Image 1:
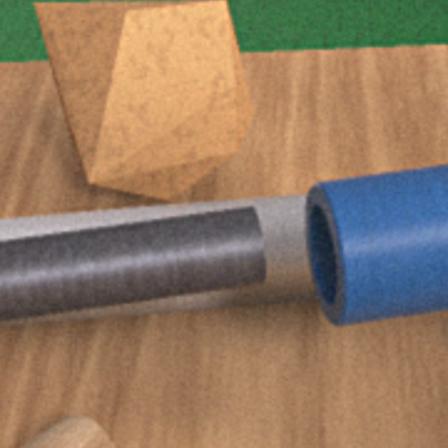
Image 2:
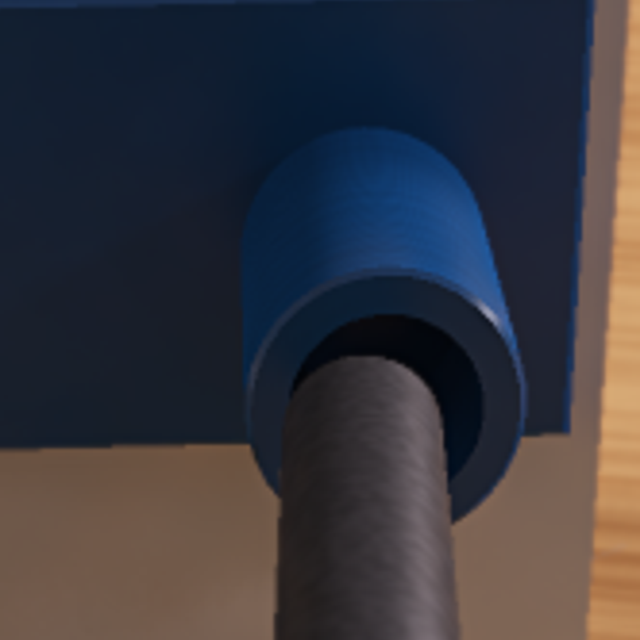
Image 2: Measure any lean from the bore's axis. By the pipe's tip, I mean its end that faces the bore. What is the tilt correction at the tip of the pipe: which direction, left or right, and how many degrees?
Left, 2°
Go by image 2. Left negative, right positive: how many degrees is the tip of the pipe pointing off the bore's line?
2°
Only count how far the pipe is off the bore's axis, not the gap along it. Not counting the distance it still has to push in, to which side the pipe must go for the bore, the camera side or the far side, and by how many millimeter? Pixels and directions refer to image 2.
To the far side, 2 mm.
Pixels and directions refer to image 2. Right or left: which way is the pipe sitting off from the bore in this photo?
left
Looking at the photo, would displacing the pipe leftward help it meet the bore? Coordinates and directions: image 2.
No
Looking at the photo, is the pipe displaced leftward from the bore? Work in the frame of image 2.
Yes
